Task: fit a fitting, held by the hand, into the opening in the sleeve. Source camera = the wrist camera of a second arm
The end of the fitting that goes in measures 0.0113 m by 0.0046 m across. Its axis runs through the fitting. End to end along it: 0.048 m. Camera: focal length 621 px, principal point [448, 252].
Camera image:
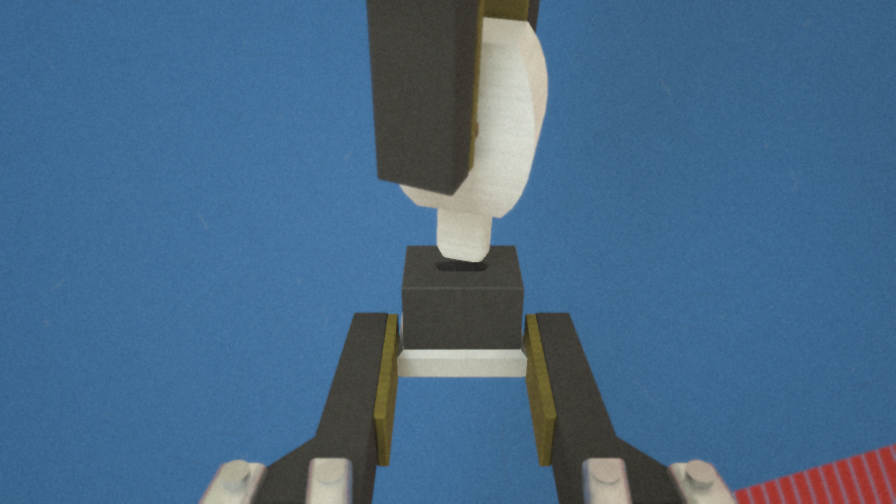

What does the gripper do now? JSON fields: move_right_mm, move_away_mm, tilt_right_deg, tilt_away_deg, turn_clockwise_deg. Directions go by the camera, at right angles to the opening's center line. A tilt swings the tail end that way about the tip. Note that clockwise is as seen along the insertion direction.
{"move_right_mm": -0.1, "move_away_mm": 4.7, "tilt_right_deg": -2, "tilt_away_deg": 7, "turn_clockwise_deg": -13}
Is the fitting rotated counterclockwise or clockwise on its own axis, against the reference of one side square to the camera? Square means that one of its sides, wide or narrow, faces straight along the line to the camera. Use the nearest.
Clockwise
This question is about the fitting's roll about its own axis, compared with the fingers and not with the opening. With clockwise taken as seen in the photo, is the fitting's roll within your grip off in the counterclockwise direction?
Yes
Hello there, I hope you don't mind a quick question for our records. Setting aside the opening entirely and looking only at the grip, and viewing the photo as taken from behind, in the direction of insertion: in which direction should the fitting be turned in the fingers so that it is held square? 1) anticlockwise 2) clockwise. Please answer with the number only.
2
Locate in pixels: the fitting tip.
[462, 255]
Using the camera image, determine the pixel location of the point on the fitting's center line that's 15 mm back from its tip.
[466, 194]
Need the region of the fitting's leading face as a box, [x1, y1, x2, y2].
[441, 247, 483, 262]
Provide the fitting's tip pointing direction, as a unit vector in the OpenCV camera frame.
[-0.03, 0.81, 0.59]
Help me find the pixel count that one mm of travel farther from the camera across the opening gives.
2.2
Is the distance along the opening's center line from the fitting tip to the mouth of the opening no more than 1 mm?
No
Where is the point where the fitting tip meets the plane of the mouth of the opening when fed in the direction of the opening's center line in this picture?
[462, 275]
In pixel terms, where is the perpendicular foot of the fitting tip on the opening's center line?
[462, 244]
